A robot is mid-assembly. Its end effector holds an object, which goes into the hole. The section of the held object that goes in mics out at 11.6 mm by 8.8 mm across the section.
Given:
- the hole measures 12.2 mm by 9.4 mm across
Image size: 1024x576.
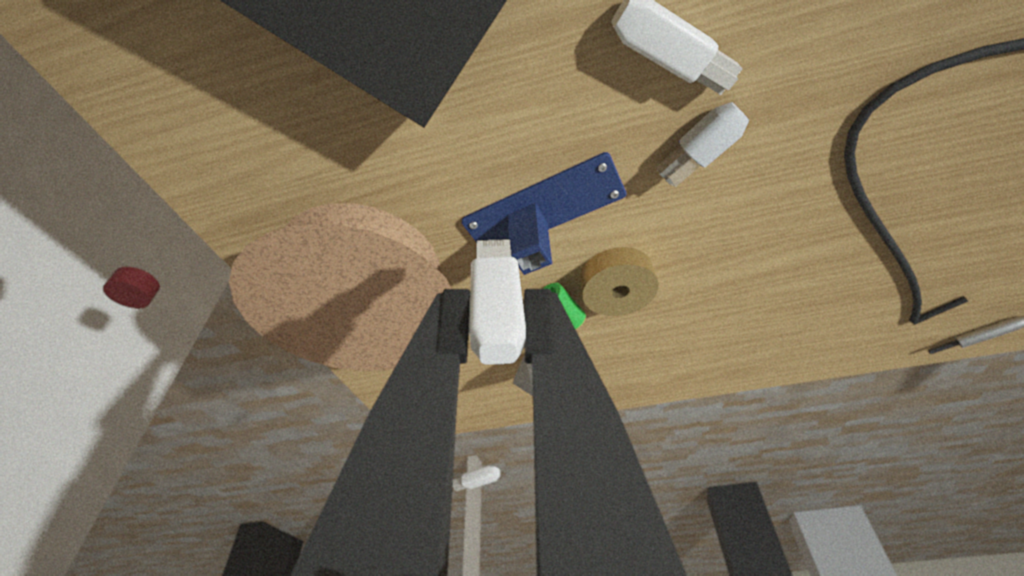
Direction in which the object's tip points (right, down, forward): [-0.06, -0.60, 0.80]
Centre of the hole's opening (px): (531, 260)

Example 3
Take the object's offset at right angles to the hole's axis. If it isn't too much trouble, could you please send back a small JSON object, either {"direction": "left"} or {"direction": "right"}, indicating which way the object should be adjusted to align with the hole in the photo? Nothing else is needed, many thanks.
{"direction": "right"}

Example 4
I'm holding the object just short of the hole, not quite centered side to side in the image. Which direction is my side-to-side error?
Leftward.

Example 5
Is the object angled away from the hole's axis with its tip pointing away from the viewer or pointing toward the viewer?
Away

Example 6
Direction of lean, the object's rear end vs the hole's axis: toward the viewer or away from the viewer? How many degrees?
Toward, 9 deg

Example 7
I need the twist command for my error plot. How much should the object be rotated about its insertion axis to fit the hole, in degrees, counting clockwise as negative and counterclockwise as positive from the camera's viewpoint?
28°

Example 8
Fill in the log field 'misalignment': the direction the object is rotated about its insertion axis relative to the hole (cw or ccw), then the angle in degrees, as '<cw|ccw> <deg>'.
cw 28

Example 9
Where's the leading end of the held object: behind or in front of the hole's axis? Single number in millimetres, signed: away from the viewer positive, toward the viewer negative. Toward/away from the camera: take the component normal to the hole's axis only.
-36.6

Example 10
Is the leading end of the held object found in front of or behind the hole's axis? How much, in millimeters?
In front, 36.6 mm
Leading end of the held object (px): (493, 247)
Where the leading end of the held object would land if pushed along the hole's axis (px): (493, 197)
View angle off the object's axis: 32 deg
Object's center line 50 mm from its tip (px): (497, 342)
